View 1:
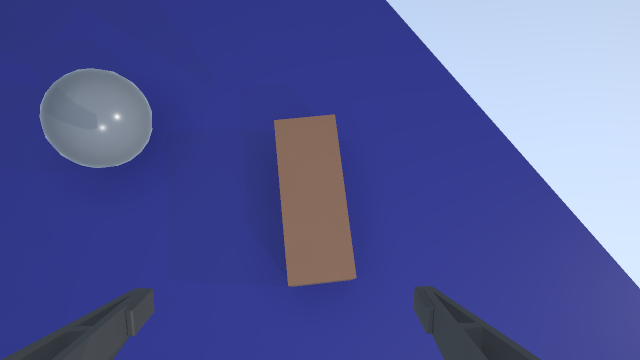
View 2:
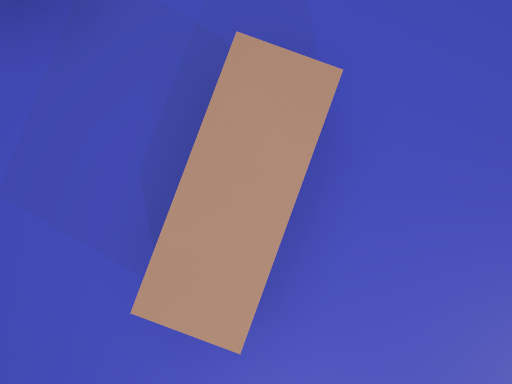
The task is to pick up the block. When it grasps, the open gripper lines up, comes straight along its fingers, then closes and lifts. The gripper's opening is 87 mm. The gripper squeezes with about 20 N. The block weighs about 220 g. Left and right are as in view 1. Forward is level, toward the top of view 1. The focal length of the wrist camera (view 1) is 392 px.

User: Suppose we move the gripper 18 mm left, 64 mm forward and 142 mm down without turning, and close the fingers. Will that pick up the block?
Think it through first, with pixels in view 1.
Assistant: Open fingertips: [216, 203] and [336, 203]
Their height above the table: 26 mm
Way in: a finger hits the block at [345, 217].
Answer: No.
